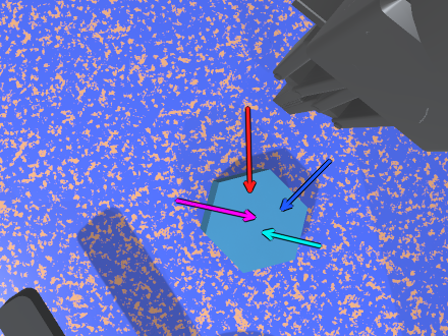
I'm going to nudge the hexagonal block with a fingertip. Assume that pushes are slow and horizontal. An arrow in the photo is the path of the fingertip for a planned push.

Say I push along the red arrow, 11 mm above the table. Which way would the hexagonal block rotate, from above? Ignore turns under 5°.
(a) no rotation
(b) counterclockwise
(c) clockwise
a
